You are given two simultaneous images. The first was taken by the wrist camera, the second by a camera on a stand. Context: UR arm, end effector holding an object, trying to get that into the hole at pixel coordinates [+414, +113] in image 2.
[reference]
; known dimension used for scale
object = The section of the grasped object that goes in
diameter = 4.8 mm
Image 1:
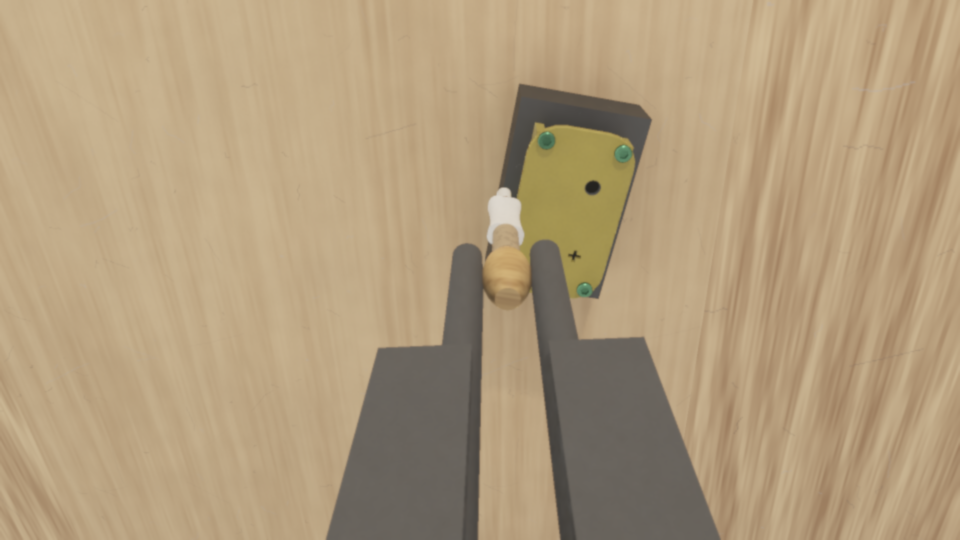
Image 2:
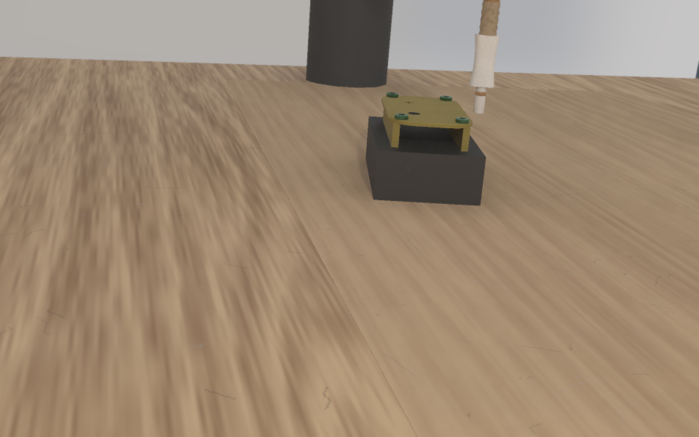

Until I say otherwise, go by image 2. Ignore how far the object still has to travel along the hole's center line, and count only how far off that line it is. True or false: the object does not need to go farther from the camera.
True
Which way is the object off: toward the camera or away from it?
Away from the camera, 11.6 mm.
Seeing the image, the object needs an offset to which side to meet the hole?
The left
